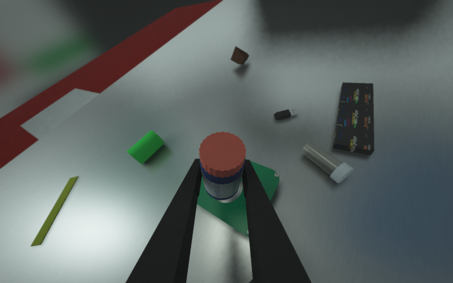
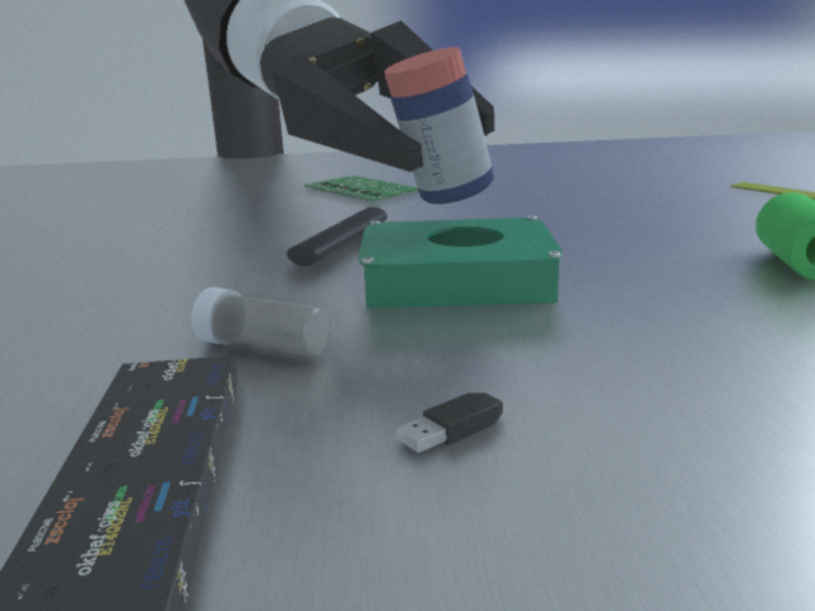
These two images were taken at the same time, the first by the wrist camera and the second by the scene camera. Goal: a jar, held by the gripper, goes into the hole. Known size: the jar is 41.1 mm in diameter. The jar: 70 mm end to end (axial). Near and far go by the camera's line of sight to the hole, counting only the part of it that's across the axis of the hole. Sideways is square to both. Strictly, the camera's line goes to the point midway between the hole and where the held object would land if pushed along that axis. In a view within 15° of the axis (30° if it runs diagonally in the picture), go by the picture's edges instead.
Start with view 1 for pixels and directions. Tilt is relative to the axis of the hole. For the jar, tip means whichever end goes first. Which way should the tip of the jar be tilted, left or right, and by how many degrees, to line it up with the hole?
Right, 12 degrees

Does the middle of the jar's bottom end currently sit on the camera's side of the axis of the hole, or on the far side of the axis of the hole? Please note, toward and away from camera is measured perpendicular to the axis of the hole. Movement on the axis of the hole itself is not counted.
Camera's side

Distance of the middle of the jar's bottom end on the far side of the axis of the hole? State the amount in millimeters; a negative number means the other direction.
-5

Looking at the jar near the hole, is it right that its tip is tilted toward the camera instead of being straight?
No

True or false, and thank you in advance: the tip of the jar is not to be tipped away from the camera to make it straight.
True
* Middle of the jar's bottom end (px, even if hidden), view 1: (221, 182)
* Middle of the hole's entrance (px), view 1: (226, 186)
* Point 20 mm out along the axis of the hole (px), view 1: (222, 179)
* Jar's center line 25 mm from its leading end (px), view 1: (222, 173)
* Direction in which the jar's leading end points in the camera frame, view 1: [-0.03, 0.59, 0.80]
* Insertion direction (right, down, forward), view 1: [0.24, 0.61, 0.75]
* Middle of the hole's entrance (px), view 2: (465, 236)
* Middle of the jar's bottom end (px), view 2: (457, 189)
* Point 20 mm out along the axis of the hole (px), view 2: (464, 199)
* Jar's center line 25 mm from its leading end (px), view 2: (445, 145)
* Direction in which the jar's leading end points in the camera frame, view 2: [0.29, 0.85, 0.43]
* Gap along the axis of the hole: 25 mm
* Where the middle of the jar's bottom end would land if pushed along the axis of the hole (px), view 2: (458, 233)
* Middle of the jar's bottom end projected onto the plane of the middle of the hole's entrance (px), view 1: (226, 191)
